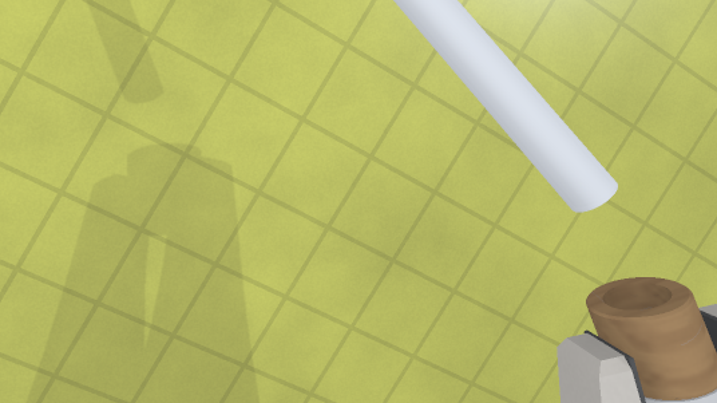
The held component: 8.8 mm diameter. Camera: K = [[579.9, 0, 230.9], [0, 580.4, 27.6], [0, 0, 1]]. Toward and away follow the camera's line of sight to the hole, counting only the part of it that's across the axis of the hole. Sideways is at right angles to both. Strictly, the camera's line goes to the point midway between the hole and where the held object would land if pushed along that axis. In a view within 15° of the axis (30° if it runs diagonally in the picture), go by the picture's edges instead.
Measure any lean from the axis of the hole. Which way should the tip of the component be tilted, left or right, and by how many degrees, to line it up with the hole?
Left, 19 degrees
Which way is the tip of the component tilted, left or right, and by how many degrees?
Right, 19 degrees
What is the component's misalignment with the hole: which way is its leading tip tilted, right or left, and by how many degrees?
Right, 19 degrees
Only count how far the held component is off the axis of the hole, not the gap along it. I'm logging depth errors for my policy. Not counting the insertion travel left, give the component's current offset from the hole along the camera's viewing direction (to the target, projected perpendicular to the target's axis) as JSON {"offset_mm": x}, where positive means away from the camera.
{"offset_mm": -4.5}
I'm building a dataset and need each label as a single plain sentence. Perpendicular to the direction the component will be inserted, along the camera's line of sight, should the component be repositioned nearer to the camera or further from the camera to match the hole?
It should be repositioned further from the camera.
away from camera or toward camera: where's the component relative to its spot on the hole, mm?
toward camera, 4.5 mm
